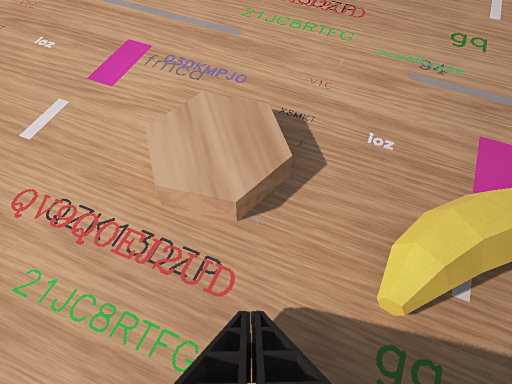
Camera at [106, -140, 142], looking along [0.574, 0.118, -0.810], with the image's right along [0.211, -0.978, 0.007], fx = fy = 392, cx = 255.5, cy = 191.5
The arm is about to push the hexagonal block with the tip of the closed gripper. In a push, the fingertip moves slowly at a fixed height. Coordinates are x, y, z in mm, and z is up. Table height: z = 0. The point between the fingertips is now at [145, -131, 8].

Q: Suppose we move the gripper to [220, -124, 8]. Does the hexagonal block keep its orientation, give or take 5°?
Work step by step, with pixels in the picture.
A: The push goes from [251, 329] to [273, 160].
In the picture, it goes mostly up.
The center of mass is at [217, 152].
The push's line passes right of the center of mass.
Pushing up, right of the center of mass, turns it counterclockwise.
Answer: No
